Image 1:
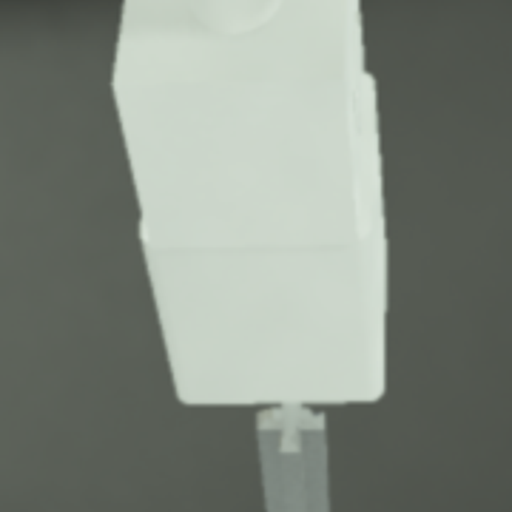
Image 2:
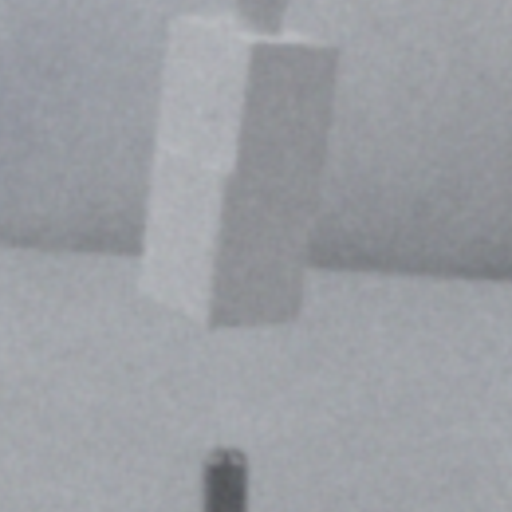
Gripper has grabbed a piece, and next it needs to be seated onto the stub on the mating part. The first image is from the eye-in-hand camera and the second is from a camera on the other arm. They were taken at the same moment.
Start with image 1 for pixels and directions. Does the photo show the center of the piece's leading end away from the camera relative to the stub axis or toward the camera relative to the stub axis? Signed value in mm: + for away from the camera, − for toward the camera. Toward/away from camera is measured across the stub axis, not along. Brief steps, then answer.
Image 1: leading end at (284, 321), stub at (290, 414)
Image 2: leading end at (219, 306), stub at (224, 448)
Let g be the gap along the axis, d the offset away from image 1's camera, and s the offset to the right in image 1
s ≈ 0.2 mm
In image 1 it looks 7.0 mm out along the axis: 0.45 g + 0.9 d = 7.0
In image 2 it looks 17.9 mm out along the axis: 0.96 g - 0.21 d - 0.2 s = 17.9
Solving: g = 18.4 mm, d = -1.4 mm
Answer: -1.4
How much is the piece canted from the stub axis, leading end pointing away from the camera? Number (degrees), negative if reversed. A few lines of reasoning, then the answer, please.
Leading end at (284, 321)
30 mm back along its center line: (244, 41)
If it were straight, that would be at (265, 85)
The difference has a component of 48.2 px away from the camera
At about 12.68 px/mm, that's 48.2 / 12.68 = 3.8 mm
Its top leans asin(3.8 / 30) = 7° that way, so its leading end points toward the camera
Answer: -7
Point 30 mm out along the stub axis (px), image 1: (274, 226)
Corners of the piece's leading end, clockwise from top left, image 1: (192, 245), (385, 241), (383, 403), (176, 406)
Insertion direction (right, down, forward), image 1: [-0.01, 0.53, 0.85]
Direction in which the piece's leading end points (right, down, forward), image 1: [0.04, 0.63, 0.78]
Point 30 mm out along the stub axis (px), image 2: (228, 216)
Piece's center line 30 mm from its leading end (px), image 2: (251, 68)
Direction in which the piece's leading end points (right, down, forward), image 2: [-0.16, 0.93, 0.32]
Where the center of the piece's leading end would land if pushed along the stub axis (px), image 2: (216, 446)
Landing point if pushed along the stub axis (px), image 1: (293, 427)
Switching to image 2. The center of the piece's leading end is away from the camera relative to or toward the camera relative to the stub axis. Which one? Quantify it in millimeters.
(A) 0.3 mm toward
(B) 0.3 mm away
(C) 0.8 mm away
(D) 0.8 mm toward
C
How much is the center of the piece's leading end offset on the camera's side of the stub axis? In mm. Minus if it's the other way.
-0.8
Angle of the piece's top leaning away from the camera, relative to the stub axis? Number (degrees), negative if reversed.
-4
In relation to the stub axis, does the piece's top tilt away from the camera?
No
